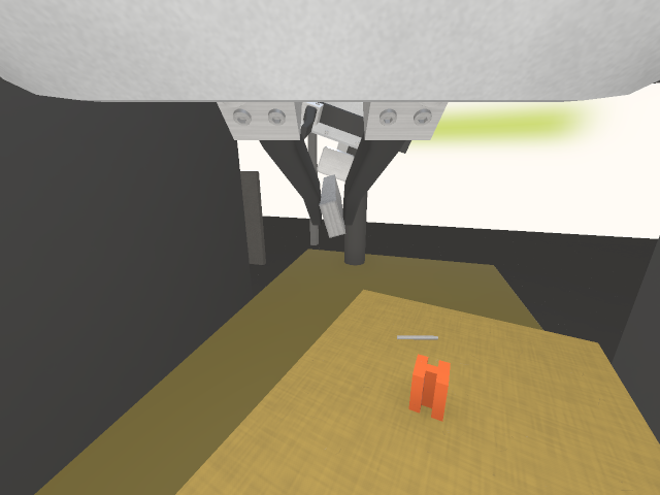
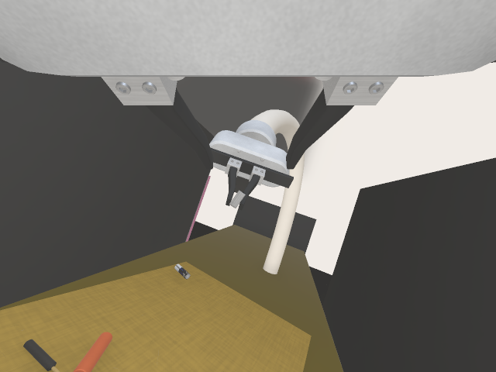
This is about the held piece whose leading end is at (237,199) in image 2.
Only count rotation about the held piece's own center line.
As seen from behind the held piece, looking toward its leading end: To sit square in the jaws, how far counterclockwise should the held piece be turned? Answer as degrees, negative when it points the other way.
-16
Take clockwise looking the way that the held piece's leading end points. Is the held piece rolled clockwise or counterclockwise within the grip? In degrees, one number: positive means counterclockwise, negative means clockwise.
+16
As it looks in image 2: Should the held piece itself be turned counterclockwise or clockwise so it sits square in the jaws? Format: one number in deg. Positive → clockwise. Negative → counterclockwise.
-16
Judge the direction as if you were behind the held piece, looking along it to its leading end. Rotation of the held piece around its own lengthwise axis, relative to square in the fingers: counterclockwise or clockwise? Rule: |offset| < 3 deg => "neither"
counterclockwise
